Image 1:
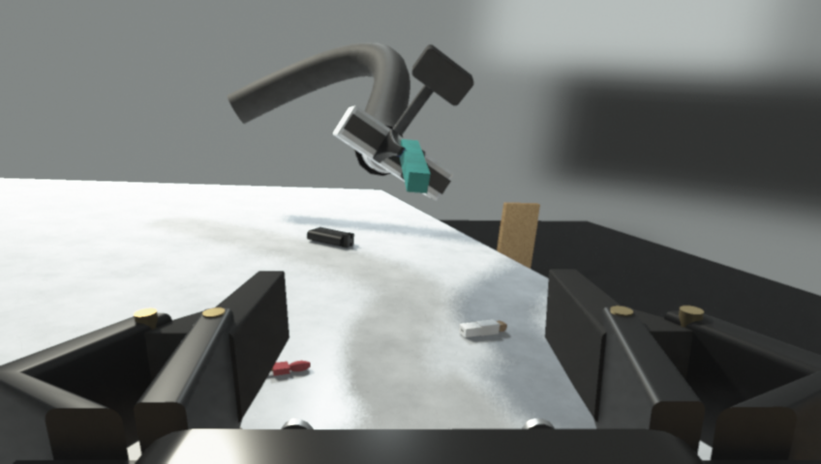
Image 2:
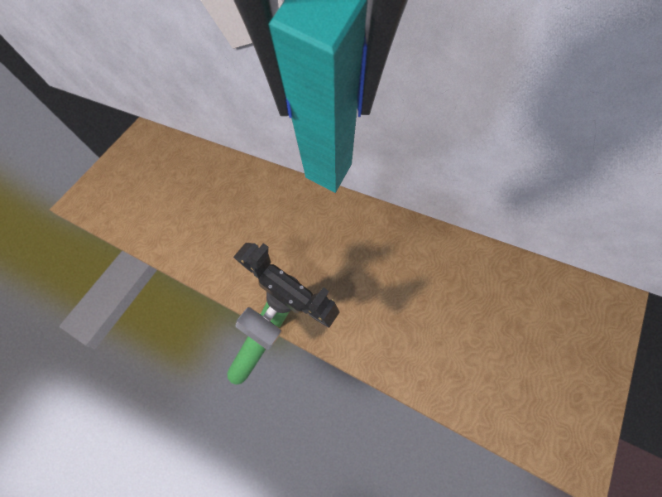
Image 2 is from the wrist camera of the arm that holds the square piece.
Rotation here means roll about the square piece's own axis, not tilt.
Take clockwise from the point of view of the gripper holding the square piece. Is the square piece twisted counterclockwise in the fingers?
no
